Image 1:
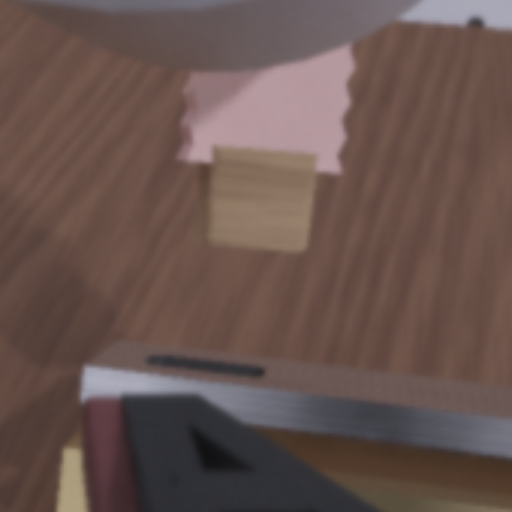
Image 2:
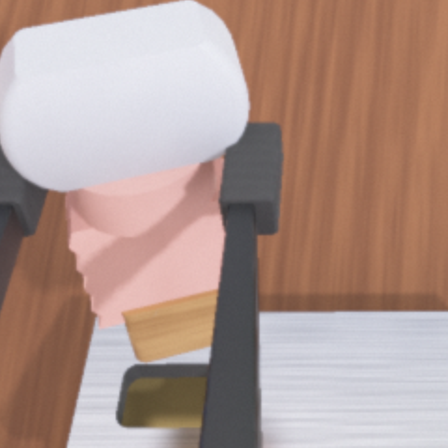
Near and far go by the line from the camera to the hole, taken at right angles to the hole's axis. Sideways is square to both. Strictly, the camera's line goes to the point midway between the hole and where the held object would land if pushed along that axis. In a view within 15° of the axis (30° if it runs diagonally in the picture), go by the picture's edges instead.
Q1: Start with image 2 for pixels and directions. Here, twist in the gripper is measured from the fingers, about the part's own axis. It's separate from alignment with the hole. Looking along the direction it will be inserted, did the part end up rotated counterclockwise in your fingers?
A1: Yes

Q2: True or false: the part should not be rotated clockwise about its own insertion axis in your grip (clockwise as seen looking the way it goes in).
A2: False

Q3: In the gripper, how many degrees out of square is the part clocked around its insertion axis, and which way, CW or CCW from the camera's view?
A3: 16° CCW

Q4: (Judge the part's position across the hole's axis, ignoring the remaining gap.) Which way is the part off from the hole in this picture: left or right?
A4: right

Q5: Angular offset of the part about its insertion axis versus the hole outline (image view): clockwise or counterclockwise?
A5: counterclockwise

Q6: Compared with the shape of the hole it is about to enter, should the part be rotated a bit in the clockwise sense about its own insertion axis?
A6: Yes

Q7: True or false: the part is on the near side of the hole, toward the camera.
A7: False
